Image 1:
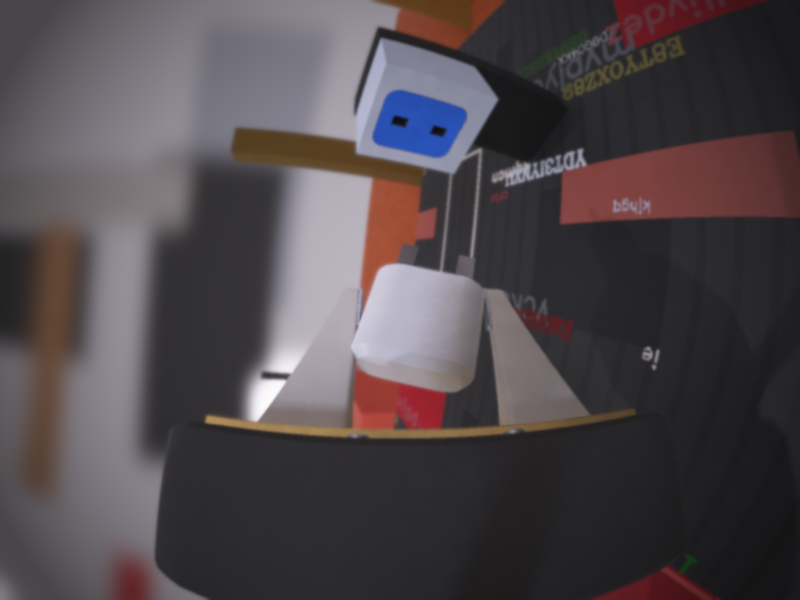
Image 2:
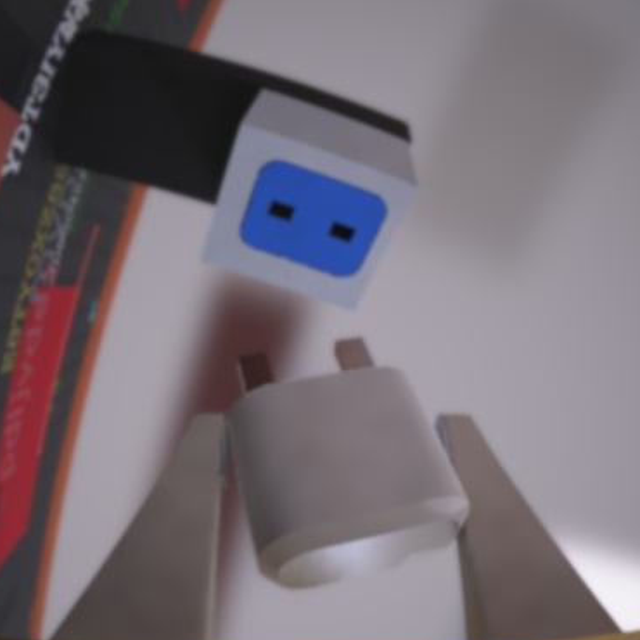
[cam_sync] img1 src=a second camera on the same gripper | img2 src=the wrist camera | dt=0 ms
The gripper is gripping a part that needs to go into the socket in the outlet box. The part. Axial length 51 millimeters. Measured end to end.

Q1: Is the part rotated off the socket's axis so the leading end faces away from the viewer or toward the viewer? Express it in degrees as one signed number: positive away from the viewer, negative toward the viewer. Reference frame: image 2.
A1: -3
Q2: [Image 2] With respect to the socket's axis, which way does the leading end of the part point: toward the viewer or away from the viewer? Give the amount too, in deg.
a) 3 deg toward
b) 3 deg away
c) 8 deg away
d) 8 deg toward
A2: a
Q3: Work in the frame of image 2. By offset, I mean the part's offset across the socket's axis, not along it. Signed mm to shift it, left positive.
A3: 2.1 mm
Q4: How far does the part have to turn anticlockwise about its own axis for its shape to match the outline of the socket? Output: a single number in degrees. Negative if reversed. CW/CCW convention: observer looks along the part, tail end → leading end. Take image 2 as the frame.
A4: -18
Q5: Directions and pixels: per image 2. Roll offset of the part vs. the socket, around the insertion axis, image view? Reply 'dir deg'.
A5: ccw 18
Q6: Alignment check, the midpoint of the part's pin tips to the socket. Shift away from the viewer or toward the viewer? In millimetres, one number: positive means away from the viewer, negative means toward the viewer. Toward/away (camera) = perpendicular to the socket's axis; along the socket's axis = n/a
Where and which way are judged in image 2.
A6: 8.5
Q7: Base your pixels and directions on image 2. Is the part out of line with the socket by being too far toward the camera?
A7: Yes
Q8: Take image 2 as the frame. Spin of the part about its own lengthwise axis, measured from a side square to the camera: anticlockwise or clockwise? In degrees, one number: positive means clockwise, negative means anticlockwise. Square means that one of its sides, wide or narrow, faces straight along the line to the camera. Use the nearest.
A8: 15
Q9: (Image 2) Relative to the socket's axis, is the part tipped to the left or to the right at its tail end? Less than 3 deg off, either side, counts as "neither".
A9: right
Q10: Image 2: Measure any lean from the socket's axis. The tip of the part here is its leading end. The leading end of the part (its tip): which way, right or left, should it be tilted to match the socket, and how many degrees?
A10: Right, 20°
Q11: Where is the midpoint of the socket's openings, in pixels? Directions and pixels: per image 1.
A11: (419, 126)
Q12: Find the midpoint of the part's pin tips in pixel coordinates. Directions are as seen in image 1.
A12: (438, 253)
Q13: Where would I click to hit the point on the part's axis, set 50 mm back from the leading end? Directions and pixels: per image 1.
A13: (410, 373)
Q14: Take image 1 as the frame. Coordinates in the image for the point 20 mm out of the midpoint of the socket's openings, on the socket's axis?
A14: (425, 147)
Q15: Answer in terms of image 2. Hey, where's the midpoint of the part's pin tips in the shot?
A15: (300, 350)
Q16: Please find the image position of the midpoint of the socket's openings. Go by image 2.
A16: (311, 221)
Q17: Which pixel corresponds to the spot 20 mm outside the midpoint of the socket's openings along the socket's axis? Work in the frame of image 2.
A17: (307, 250)
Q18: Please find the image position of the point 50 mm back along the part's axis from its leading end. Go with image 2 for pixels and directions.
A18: (369, 552)
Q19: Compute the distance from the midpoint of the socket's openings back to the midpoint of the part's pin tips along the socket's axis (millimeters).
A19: 78.9 mm
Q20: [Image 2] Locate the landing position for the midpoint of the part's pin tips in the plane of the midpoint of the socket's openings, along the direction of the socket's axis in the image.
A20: (321, 200)
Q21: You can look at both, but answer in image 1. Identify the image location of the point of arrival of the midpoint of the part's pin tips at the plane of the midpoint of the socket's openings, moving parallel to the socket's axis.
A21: (413, 138)
